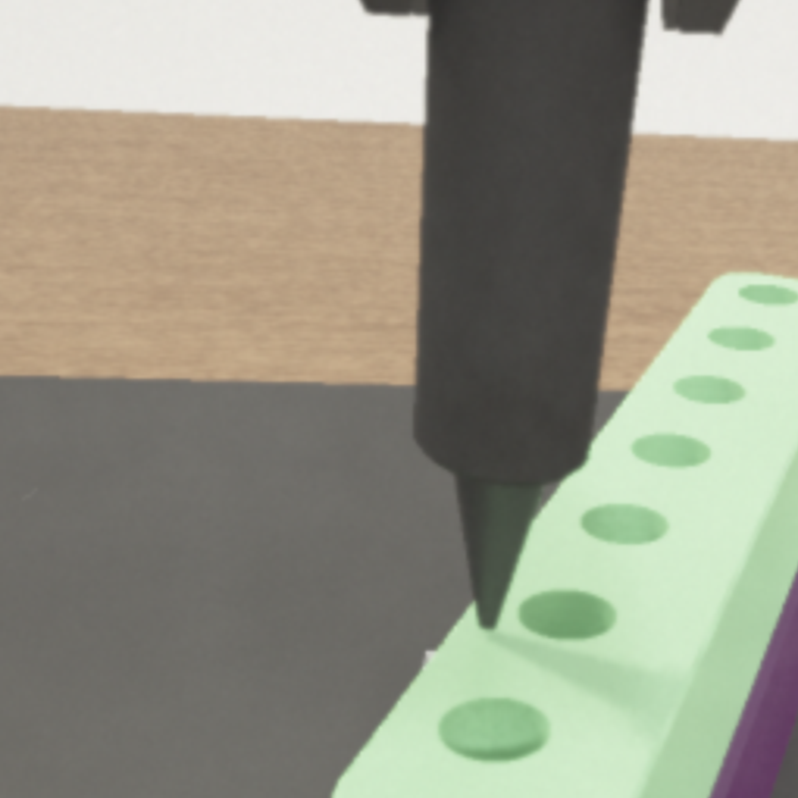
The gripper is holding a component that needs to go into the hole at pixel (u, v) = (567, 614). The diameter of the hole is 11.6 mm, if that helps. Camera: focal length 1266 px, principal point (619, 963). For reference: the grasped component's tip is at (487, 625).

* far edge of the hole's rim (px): (566, 589)
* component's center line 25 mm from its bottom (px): (505, 399)
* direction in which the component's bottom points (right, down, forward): [-0.15, 0.71, 0.69]
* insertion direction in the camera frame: [-0.05, 0.71, 0.70]
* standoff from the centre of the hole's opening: 1.0 mm
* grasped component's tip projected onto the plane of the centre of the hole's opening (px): (487, 633)
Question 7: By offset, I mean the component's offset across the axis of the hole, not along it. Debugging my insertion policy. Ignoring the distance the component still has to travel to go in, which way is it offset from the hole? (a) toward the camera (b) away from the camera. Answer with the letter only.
a
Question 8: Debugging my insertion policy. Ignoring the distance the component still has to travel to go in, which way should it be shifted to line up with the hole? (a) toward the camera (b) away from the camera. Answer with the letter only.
b
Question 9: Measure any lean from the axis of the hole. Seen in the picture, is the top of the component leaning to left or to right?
right
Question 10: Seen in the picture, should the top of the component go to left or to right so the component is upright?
left
